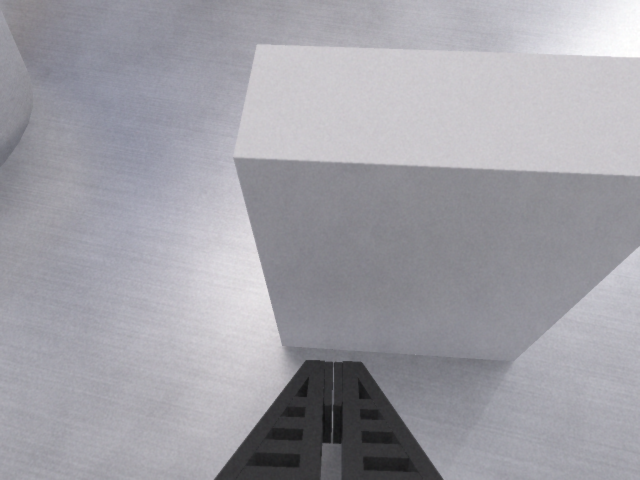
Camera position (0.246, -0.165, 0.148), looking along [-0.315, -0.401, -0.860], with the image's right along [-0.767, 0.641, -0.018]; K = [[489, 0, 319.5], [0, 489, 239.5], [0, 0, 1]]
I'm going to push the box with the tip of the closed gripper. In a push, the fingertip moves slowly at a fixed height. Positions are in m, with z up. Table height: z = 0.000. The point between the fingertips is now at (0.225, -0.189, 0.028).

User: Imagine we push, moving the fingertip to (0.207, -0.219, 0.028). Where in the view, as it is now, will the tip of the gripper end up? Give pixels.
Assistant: (313, 254)

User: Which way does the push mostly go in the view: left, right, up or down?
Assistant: up

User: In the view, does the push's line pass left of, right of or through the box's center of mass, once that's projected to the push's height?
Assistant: Left of it

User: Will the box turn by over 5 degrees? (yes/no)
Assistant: yes
